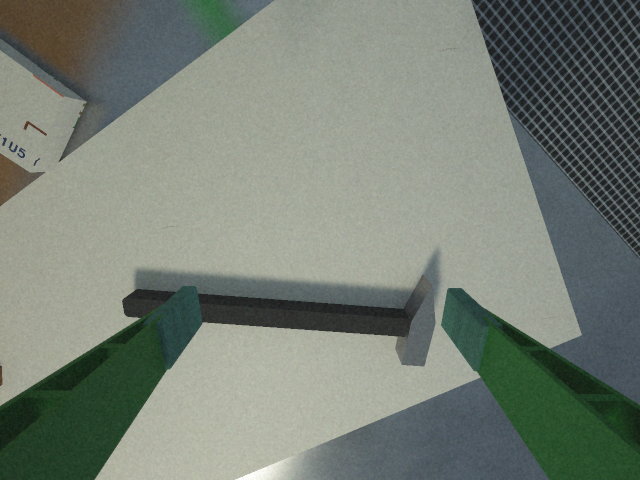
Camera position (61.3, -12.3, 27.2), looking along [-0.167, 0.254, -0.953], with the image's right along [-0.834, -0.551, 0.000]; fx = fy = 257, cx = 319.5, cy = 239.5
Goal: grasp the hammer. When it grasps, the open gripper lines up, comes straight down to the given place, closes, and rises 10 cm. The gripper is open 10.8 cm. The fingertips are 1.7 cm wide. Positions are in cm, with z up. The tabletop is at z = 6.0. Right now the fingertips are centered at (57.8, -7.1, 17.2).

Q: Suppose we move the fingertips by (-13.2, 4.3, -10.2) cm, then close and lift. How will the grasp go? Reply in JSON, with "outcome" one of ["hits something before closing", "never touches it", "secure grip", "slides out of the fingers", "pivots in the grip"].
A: {"outcome": "secure grip"}

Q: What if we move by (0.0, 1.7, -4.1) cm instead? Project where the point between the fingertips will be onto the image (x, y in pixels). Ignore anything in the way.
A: (306, 289)

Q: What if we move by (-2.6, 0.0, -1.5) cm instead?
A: (363, 315)

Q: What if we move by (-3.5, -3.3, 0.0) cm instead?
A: (430, 289)
